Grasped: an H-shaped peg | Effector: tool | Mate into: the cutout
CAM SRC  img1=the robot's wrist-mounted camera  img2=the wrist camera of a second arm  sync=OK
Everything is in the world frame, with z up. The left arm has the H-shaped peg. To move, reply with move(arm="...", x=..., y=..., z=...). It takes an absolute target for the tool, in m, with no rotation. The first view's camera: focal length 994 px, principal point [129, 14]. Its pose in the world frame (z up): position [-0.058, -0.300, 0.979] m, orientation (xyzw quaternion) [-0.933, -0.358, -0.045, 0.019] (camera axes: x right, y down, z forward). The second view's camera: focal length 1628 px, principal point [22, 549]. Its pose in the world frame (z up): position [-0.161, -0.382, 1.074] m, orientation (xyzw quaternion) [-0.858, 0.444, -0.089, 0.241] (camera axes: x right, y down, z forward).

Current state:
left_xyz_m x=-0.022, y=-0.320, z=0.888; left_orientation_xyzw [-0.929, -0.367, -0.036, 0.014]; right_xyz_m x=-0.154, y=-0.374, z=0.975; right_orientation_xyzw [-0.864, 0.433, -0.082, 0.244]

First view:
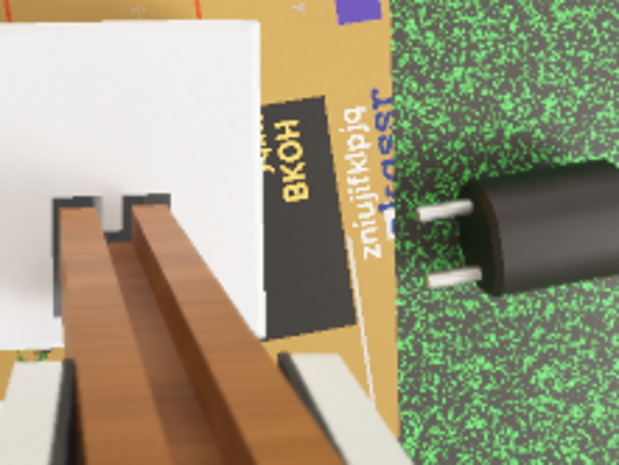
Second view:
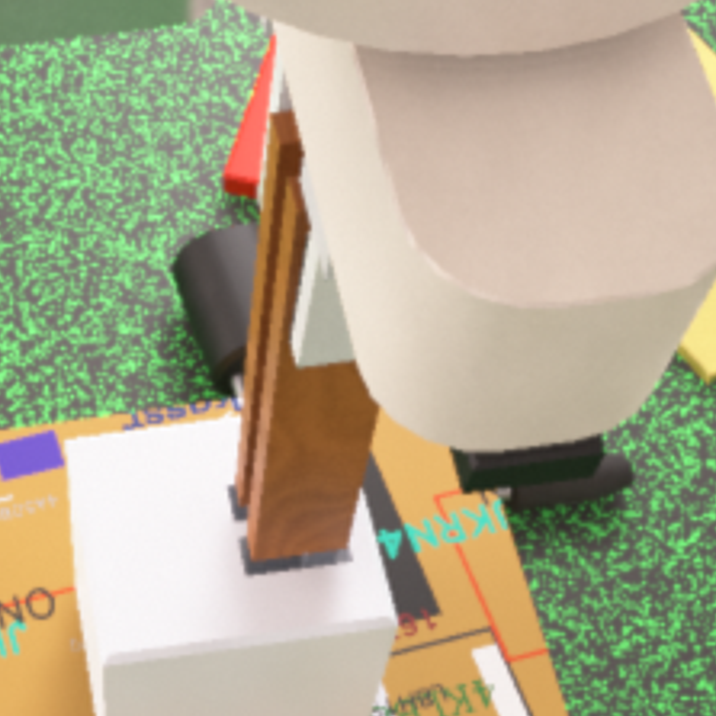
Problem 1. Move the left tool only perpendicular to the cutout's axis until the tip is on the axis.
move(arm="left", x=-0.022, y=-0.320, z=0.888)
